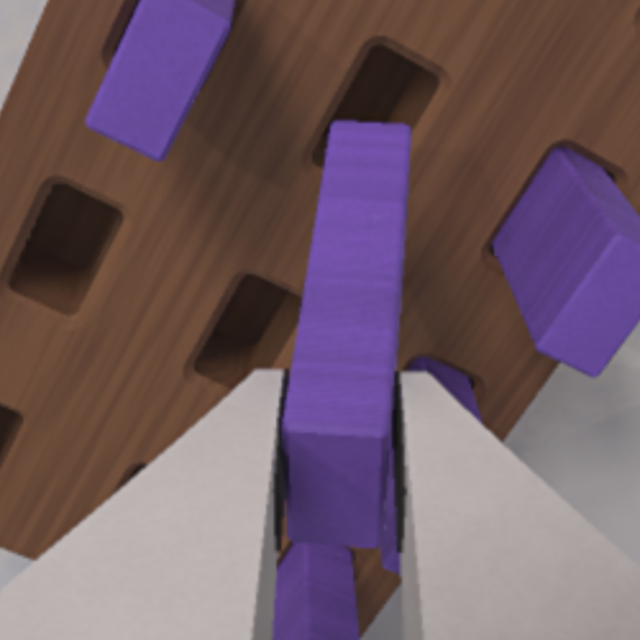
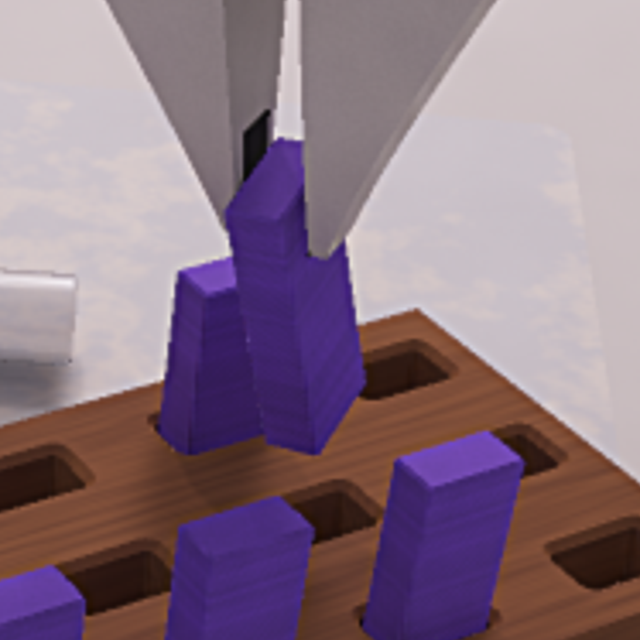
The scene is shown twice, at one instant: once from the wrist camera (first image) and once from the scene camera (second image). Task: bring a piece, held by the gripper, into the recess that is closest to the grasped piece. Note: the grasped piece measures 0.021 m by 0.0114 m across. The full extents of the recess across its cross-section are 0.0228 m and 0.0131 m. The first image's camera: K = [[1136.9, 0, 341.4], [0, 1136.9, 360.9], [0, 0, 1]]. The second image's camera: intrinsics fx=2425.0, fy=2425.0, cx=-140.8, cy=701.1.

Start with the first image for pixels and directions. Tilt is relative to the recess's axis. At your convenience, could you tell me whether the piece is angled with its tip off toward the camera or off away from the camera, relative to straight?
Toward
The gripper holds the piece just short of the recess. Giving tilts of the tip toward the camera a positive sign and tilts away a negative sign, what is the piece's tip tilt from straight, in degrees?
+14°
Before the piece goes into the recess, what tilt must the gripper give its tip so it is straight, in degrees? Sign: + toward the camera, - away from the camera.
-14°
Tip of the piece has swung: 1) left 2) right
2
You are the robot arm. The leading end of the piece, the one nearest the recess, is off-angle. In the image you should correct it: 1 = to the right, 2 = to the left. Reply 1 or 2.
2
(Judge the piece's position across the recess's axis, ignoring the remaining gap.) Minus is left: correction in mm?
3.0 mm
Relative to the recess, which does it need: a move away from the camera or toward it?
toward
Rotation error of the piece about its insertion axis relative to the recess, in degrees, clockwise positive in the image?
-29
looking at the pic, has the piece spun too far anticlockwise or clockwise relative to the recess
anticlockwise
